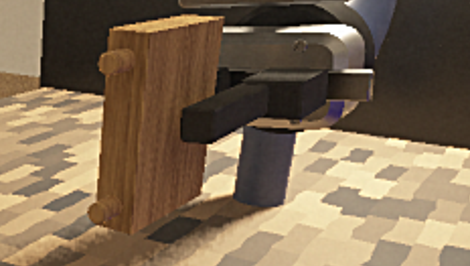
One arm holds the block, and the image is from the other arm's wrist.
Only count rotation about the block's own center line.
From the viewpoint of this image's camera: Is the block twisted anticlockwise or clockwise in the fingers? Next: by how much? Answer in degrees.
5.2 deg clockwise
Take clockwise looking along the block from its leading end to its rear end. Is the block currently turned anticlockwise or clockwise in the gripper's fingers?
Clockwise
